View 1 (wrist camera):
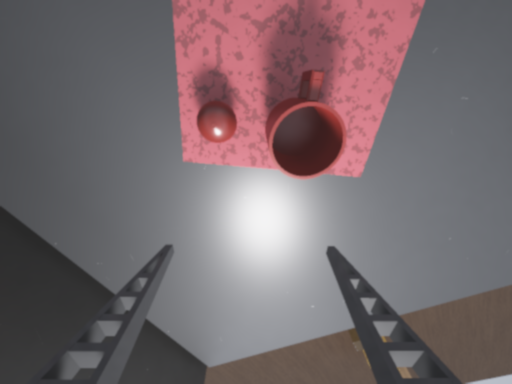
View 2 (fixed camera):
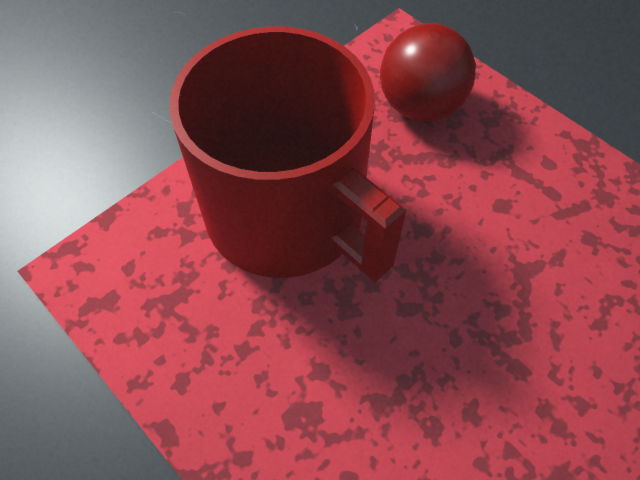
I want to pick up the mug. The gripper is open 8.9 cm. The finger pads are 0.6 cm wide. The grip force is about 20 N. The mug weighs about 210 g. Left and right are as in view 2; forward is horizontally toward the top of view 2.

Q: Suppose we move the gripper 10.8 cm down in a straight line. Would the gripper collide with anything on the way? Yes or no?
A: No
